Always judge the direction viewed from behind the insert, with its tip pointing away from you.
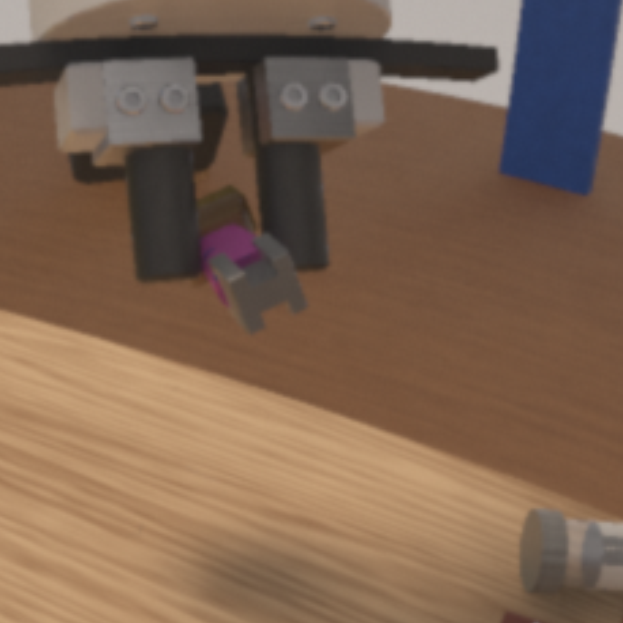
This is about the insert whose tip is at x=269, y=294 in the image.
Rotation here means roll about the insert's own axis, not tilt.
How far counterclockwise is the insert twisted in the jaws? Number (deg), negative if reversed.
-23
